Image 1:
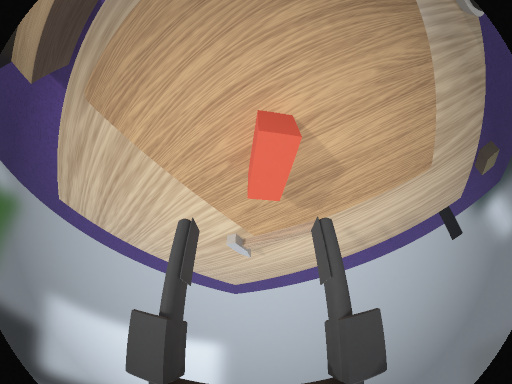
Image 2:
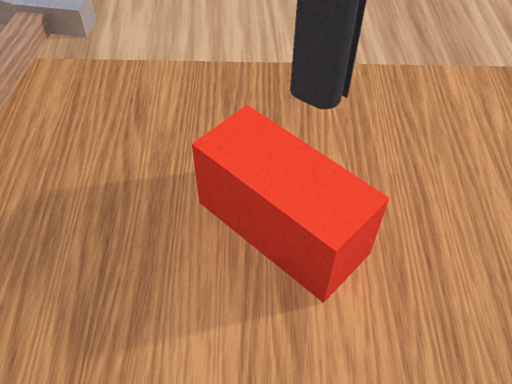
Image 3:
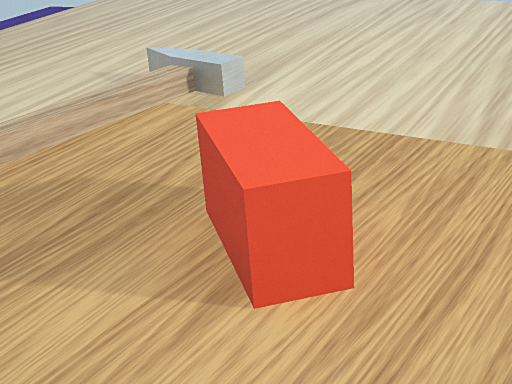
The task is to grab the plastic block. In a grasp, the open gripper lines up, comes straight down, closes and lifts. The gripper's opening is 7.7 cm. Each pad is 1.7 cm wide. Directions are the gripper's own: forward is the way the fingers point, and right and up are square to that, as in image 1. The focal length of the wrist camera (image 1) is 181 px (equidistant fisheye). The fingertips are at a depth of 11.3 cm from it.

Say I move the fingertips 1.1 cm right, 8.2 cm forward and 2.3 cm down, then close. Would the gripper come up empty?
No

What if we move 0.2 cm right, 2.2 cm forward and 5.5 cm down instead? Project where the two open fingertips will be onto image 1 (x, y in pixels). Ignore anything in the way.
(217, 235) and (297, 234)

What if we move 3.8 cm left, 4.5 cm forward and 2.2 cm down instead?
(174, 195) and (256, 195)
